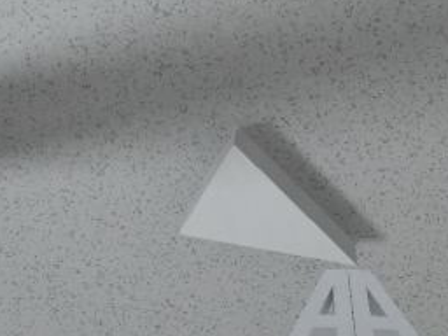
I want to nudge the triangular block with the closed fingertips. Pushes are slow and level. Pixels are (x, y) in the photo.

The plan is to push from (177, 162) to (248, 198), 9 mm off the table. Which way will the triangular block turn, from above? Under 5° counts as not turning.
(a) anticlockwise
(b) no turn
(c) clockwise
b
